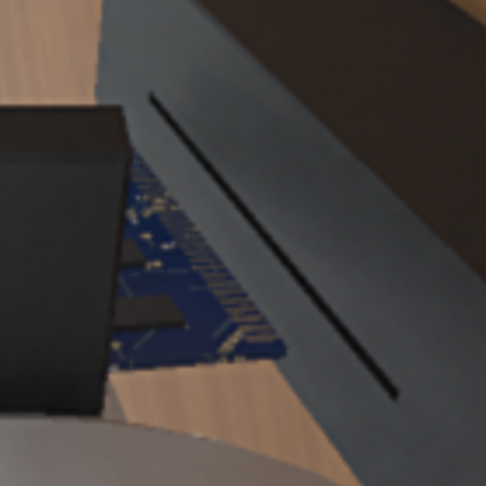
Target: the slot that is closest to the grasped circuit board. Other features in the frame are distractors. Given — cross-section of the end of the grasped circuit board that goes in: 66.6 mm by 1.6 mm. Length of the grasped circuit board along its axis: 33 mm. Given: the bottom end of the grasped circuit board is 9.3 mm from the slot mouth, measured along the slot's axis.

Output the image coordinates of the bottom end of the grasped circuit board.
(184, 217)

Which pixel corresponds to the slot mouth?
(252, 220)

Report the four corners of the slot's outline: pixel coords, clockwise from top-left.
(151, 91), (396, 386), (391, 399), (150, 103)

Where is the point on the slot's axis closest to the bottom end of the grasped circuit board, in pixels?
(190, 233)

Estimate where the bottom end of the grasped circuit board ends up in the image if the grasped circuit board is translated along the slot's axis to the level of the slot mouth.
(245, 204)

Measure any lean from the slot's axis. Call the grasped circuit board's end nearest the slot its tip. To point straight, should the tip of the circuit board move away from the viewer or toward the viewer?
away

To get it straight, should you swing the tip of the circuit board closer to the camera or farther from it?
farther

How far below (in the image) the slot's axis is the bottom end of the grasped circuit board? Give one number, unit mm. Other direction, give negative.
-2.3

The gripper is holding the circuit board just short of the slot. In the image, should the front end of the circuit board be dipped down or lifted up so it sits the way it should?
up

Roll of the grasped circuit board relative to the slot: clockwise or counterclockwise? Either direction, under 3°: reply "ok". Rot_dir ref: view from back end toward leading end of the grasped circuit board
counterclockwise

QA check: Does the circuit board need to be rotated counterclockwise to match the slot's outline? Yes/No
No

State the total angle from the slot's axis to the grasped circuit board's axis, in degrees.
9°
